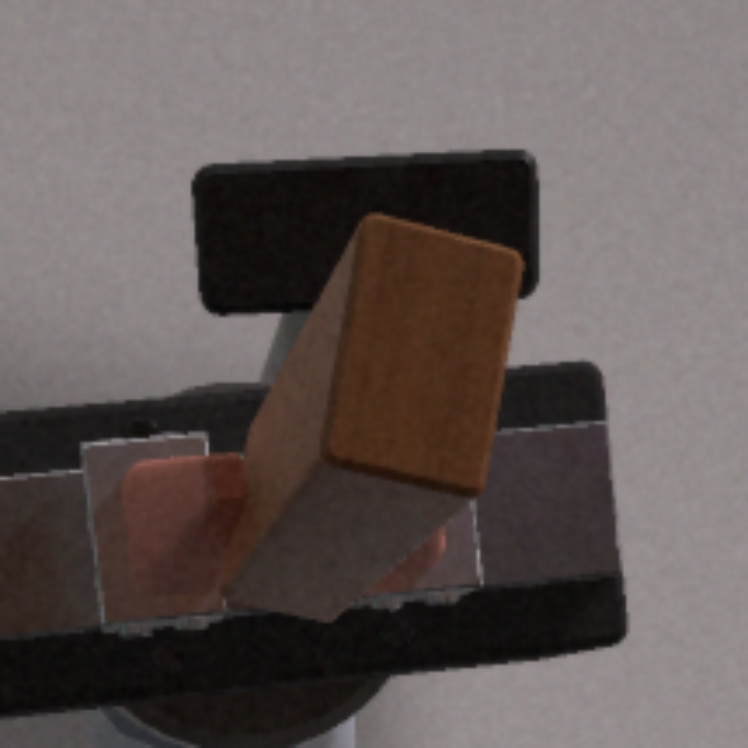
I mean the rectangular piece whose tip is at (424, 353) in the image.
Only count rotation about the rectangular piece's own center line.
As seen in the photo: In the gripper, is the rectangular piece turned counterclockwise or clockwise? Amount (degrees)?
Clockwise, 17°

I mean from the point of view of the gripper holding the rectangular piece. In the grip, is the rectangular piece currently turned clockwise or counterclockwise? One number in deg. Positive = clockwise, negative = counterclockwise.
-17

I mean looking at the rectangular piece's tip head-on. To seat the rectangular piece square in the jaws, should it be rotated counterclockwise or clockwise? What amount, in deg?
Counterclockwise, 17°
